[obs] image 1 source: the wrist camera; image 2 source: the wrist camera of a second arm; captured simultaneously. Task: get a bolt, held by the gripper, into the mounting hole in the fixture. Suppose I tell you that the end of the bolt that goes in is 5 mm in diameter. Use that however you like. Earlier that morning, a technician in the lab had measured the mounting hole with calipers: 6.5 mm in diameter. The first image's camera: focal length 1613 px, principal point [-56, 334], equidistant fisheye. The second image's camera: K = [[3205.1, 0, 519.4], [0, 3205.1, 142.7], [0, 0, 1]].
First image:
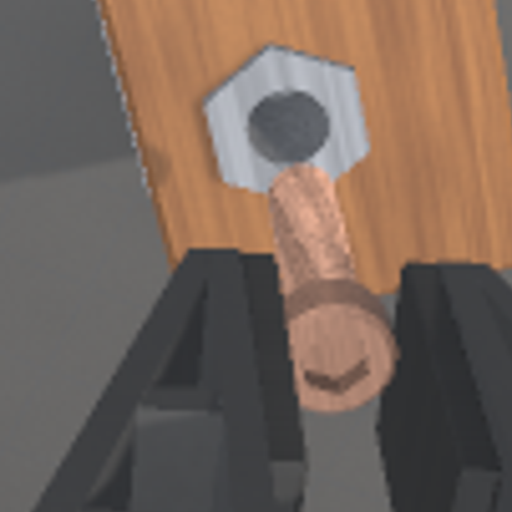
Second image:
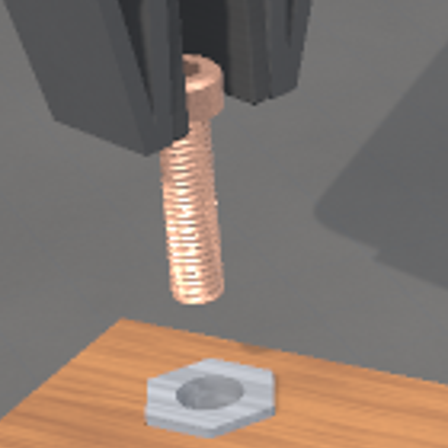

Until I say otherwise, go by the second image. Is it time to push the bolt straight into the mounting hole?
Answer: Yes. It's lined up and straight, so guide it straight in.
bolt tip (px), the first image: [301, 193]
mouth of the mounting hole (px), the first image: [288, 127]
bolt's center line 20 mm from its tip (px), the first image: [330, 339]
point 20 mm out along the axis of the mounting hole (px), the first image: [314, 251]
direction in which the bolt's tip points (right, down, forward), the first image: [0.10, -0.52, 0.85]
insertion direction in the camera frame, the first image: [0.10, -0.53, 0.84]
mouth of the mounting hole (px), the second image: [209, 393]
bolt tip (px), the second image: [198, 293]
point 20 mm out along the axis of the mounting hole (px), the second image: [193, 204]
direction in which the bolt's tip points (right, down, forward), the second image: [0.04, 0.90, 0.43]
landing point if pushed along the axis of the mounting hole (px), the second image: [206, 391]
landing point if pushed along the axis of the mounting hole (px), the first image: [288, 132]
